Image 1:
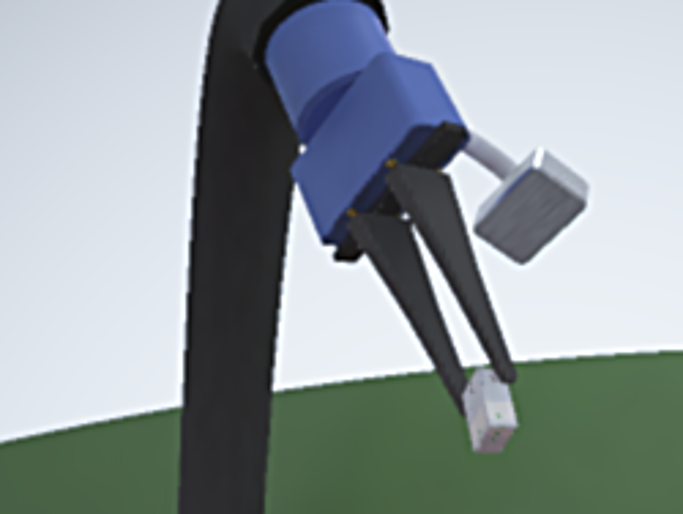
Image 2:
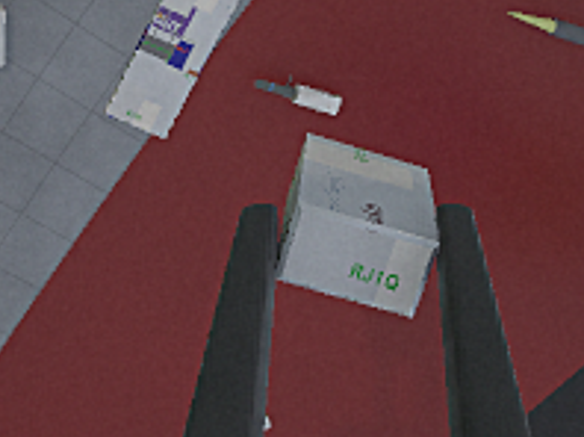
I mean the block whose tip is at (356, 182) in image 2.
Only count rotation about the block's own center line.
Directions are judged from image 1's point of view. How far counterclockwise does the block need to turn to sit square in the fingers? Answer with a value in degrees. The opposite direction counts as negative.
-18

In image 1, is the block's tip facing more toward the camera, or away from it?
toward

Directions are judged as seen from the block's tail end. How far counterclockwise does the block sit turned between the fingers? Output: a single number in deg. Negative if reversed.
-18

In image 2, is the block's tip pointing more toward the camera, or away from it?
away

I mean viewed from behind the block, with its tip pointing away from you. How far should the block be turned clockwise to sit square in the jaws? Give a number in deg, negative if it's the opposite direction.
-18

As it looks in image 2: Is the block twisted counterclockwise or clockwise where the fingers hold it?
clockwise
